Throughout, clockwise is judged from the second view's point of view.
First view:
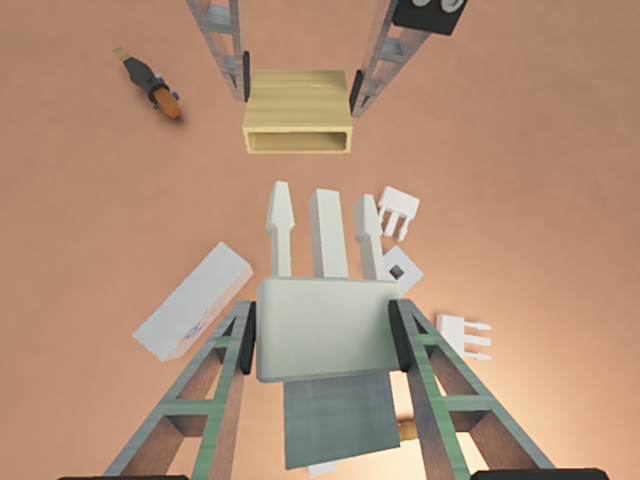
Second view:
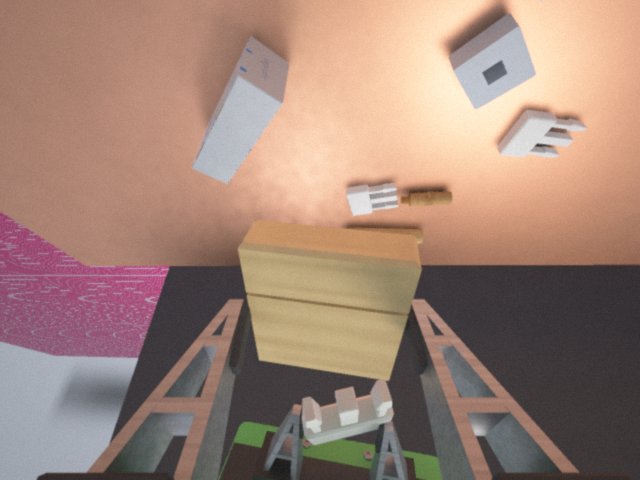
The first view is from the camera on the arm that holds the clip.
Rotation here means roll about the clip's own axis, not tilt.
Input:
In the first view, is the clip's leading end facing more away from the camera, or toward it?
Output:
away
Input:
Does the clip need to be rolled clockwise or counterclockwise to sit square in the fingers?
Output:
clockwise
